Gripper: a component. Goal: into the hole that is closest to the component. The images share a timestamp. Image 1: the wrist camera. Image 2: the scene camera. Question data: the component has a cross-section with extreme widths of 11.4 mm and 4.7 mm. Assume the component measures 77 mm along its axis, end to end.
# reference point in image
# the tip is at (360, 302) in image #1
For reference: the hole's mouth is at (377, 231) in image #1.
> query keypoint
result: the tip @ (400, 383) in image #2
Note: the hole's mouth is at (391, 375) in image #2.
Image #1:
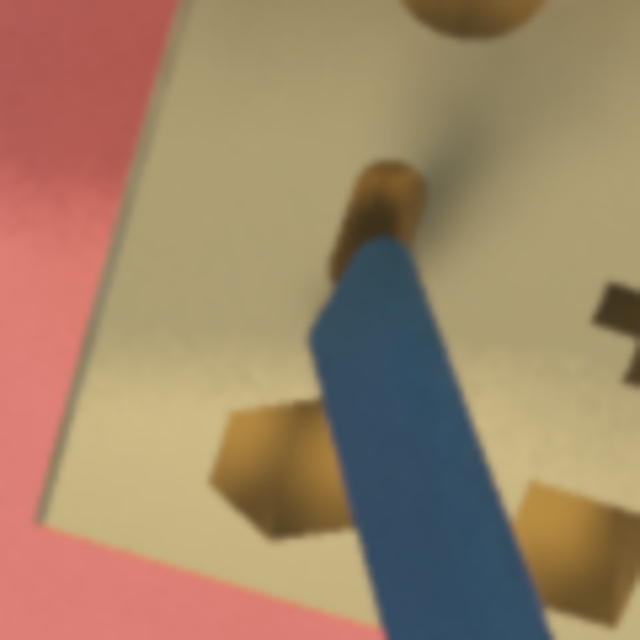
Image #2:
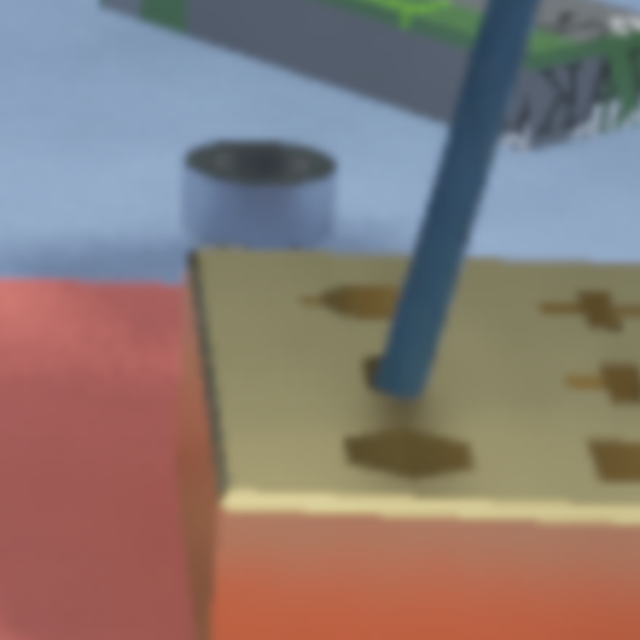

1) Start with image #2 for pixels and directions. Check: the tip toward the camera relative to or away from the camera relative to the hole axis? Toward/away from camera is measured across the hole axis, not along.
Toward

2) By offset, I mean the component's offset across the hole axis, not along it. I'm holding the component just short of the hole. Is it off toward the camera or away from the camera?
It's off toward the camera.

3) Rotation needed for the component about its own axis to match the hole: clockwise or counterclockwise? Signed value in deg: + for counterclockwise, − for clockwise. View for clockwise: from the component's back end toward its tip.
13

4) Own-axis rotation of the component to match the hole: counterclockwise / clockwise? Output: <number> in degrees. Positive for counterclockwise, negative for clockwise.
13

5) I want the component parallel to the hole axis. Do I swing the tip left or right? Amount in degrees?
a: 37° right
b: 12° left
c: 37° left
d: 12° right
d

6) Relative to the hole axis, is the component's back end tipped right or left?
Right

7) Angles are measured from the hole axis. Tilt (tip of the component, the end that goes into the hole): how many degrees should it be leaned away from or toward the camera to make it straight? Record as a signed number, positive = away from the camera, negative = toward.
5°

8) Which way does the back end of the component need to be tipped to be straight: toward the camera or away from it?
The back end needs to be tipped toward the camera.
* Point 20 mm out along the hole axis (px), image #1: (351, 364)
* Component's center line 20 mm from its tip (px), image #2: (456, 196)
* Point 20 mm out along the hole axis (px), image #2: (403, 187)
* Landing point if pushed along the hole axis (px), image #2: (400, 394)
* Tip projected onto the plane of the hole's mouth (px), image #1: (361, 295)
